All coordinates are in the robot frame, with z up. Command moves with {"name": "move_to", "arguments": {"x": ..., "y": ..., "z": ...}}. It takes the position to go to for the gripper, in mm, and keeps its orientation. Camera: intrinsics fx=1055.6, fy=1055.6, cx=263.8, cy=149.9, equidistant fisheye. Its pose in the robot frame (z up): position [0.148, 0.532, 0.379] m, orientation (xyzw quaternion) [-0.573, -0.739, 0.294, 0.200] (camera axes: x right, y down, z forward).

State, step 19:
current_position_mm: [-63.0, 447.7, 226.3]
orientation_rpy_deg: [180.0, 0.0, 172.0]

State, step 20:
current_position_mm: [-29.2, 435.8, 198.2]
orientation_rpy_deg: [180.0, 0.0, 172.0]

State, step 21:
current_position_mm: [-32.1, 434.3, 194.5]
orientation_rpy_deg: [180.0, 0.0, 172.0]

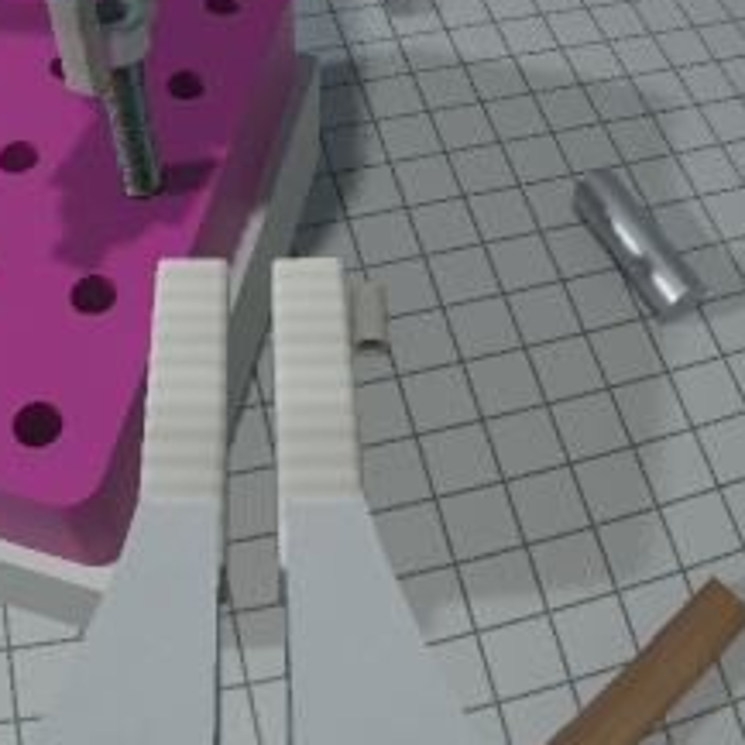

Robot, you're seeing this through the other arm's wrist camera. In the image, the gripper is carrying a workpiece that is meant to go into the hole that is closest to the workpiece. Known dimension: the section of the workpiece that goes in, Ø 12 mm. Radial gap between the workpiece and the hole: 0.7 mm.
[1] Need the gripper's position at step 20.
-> [-29.2, 435.8, 198.2]
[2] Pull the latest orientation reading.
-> [180.0, 0.0, 172.0]
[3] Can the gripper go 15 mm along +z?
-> {"name": "move_to", "arguments": {"x": -32.1, "y": 434.3, "z": 209.5}}
